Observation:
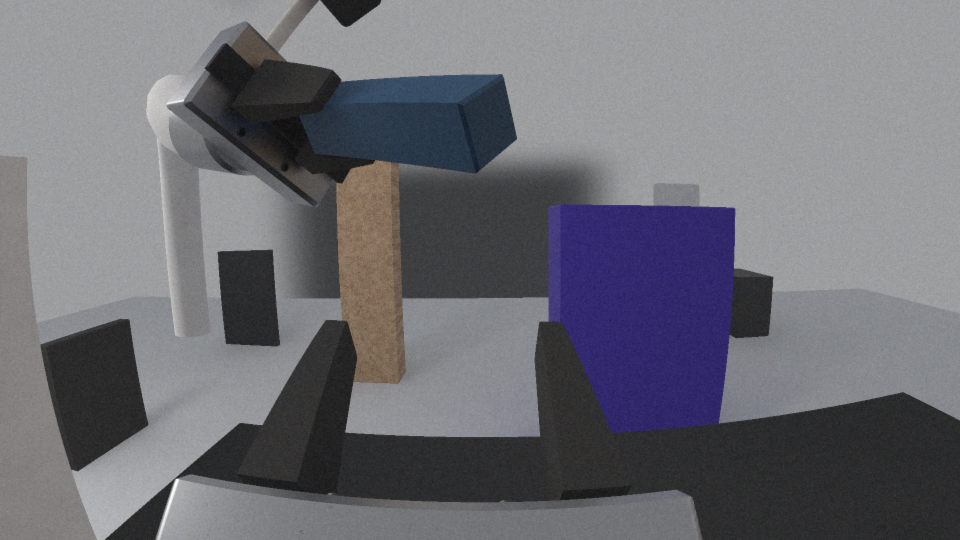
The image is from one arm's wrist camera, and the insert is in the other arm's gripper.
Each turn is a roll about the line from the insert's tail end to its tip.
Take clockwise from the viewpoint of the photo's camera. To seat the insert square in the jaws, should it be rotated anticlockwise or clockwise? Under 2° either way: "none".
anticlockwise
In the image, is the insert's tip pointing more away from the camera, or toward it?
toward
